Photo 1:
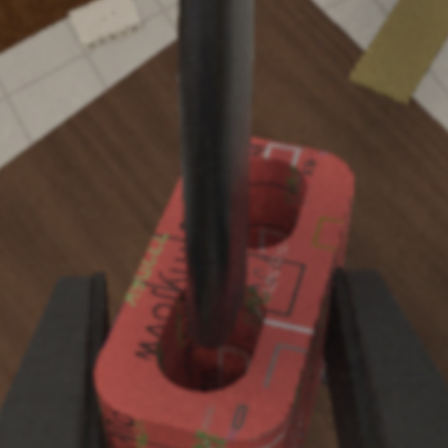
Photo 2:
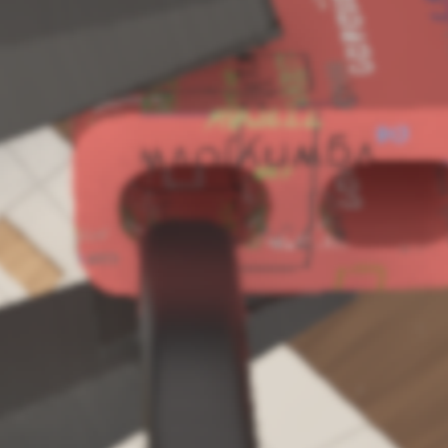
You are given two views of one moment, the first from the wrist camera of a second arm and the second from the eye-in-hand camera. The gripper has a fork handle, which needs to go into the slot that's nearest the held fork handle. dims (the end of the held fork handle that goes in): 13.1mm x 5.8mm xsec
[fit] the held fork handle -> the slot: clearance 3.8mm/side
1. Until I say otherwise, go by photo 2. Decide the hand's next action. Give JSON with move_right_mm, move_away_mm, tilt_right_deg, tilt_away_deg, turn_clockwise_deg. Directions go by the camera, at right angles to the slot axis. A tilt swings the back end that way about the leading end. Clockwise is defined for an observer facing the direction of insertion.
{"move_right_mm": 1.3, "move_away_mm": -1.2, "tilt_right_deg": 0, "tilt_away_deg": 0, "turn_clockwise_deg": 0}

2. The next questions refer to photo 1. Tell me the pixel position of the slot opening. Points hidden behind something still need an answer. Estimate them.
(211, 331)

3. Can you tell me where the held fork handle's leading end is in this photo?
(217, 327)

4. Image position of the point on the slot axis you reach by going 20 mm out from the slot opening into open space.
(210, 232)

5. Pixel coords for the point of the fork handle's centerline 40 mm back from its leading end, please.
(216, 92)

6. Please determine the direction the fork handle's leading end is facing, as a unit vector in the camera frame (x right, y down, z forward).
[0.01, 0.66, 0.75]

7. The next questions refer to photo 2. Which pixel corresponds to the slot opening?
(194, 208)

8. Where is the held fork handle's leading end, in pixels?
(186, 229)

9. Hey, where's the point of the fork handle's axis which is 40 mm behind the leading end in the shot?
(200, 419)

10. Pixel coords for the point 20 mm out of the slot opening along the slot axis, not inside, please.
(201, 295)

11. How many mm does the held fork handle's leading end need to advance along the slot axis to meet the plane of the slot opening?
2.8 mm

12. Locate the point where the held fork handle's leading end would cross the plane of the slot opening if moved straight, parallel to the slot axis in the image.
(185, 217)

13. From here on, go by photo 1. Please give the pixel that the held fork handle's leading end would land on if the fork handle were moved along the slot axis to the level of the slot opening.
(218, 340)
